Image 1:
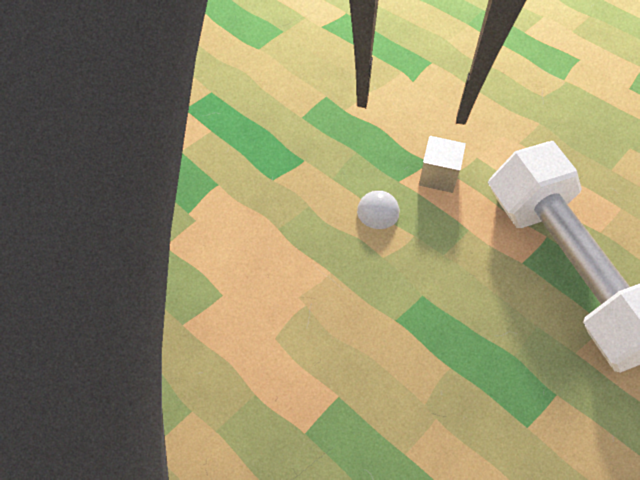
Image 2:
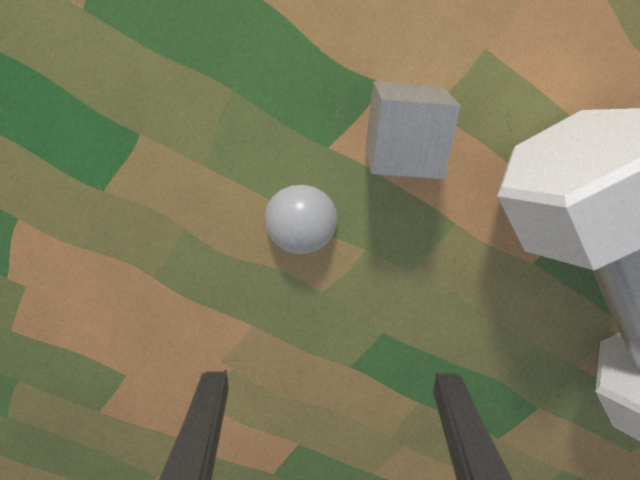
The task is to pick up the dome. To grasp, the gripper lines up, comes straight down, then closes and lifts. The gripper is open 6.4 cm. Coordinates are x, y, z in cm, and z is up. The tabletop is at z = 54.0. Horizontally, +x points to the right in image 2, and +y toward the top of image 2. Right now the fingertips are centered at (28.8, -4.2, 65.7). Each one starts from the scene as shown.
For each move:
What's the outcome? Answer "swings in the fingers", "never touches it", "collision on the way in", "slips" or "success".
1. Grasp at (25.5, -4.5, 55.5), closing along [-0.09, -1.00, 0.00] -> never touches it
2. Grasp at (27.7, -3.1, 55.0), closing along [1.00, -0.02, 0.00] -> slips
